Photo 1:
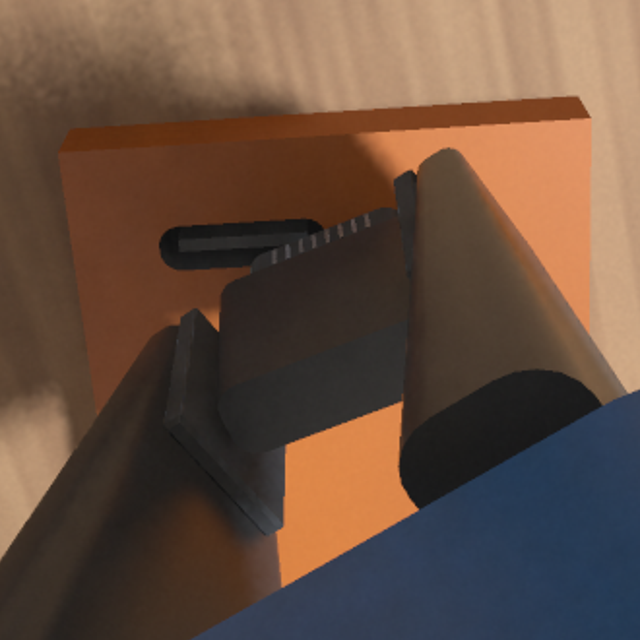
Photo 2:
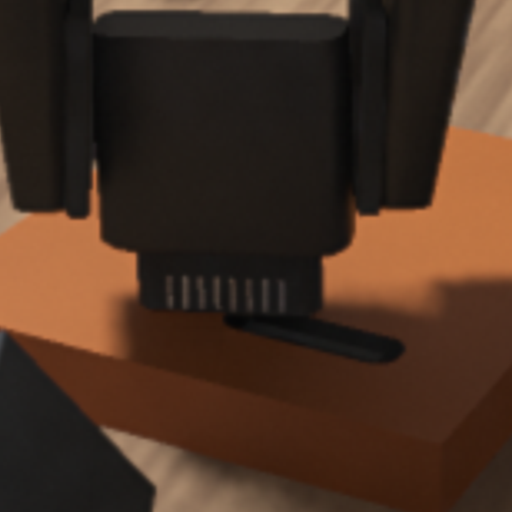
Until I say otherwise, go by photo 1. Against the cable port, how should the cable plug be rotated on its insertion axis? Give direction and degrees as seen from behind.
Clockwise 18°
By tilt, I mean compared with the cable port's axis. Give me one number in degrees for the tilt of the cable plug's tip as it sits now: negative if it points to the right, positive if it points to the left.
+3°
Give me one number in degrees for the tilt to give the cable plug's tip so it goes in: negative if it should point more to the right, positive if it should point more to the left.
-3°
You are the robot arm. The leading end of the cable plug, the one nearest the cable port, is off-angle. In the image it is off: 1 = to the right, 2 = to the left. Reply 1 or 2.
2
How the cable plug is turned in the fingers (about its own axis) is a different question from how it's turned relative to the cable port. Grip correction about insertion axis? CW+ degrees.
-14°
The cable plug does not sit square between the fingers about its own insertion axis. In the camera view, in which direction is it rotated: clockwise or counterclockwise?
Clockwise
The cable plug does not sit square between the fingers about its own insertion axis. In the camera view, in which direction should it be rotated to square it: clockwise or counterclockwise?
Counterclockwise
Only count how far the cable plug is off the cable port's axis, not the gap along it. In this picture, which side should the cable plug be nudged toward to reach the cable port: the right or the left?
It should be nudged toward the left.
